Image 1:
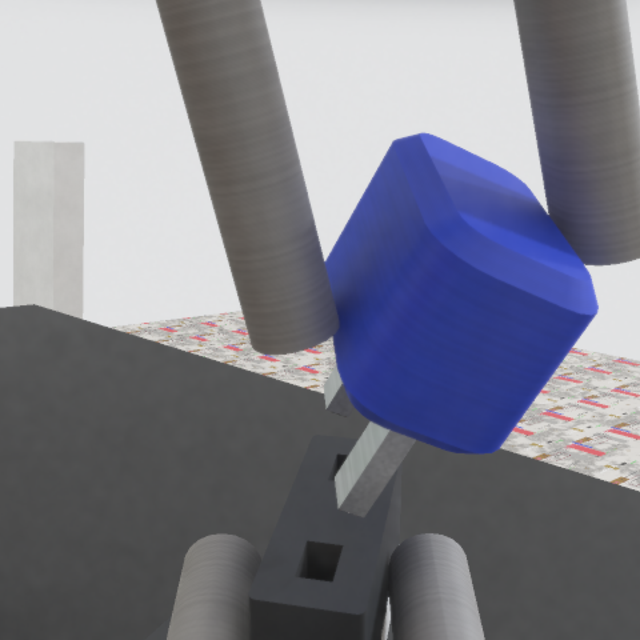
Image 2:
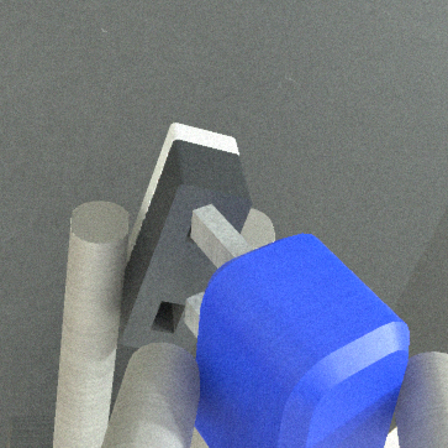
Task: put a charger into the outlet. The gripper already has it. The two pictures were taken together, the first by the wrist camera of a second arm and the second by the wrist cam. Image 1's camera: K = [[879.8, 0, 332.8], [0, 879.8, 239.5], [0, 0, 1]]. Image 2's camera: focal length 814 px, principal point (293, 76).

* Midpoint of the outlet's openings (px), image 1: (335, 511)
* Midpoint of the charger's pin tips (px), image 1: (340, 448)
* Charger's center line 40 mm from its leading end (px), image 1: (476, 232)
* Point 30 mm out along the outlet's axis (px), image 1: (336, 323)
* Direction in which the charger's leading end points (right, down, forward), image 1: [-0.46, 0.81, 0.36]
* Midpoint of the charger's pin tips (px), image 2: (196, 263)
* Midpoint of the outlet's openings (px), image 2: (185, 274)
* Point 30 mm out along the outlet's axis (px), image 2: (198, 384)
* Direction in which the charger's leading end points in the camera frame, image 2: [-0.60, -0.46, 0.66]
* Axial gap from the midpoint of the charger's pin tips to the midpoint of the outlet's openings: 6 mm
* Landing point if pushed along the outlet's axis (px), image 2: (193, 244)
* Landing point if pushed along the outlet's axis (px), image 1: (340, 482)

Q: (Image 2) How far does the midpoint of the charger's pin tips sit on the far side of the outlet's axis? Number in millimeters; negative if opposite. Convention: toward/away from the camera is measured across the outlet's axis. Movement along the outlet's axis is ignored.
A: -7

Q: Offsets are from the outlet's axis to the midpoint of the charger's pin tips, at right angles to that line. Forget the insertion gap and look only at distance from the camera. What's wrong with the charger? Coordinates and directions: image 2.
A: Too close to the camera.

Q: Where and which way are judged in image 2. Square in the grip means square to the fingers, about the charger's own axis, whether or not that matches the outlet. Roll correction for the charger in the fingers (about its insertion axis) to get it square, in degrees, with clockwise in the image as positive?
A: -7.4°

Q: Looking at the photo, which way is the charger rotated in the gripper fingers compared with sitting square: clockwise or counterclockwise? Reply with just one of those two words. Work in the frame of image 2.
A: clockwise

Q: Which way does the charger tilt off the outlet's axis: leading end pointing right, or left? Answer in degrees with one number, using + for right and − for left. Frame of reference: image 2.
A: -25.0

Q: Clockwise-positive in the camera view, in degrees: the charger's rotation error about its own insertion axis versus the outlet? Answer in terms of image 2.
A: -17.7°

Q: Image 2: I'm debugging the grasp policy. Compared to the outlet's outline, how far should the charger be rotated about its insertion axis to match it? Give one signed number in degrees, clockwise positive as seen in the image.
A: 17.7°

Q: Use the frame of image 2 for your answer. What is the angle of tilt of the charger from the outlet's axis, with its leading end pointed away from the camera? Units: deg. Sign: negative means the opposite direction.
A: -11.5

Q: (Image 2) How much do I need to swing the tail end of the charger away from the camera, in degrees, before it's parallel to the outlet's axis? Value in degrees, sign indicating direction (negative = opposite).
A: -11.5

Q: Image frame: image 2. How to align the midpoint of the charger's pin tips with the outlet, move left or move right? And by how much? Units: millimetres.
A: Left, 2 mm

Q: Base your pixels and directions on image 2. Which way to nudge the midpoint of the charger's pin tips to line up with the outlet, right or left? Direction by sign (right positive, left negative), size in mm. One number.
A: -2

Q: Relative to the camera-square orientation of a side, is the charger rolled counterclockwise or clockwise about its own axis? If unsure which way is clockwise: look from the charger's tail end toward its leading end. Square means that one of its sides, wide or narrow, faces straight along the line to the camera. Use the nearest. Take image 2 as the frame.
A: Clockwise

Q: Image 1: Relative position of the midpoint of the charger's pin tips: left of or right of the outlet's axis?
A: Right

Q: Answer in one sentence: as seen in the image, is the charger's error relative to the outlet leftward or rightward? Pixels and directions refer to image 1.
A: Its error is rightward.
